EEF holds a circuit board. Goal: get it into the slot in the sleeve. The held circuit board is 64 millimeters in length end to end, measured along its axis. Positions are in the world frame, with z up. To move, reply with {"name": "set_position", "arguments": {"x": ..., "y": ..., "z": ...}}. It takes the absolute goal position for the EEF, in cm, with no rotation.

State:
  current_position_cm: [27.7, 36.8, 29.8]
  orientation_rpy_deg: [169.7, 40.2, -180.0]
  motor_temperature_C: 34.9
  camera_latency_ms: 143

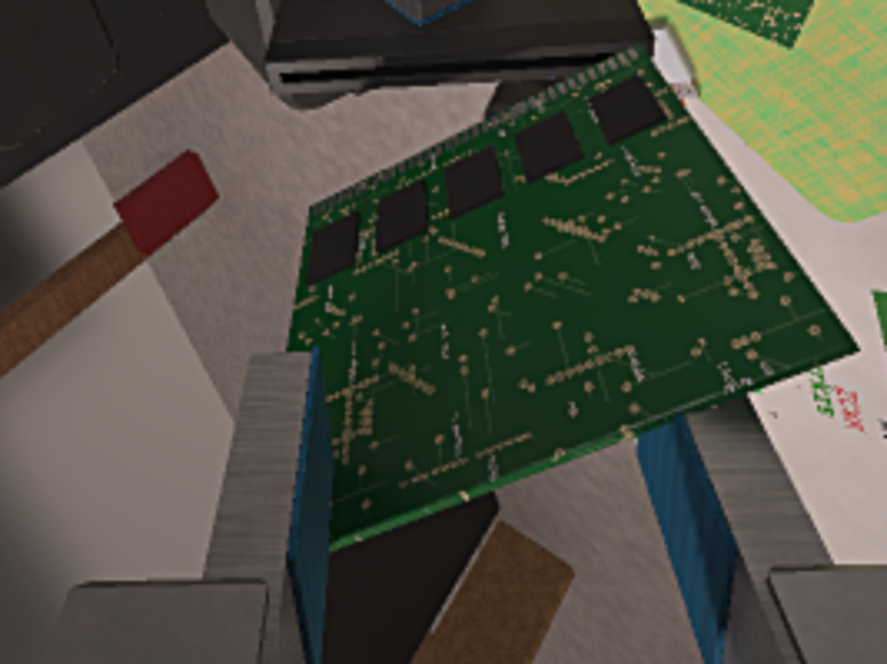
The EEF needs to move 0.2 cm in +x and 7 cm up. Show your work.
Now at [27.7, 36.8, 29.8]
Move by [0.2, 0.0, 7.0]
x: 27.7 + 0.2 = 27.9
y: 36.8 + 0.0 = 36.8
z: 29.8 + 7.0 = 36.8
Answer: {"name": "set_position", "arguments": {"x": 27.9, "y": 36.8, "z": 36.8}}
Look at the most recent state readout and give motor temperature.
34.9 C
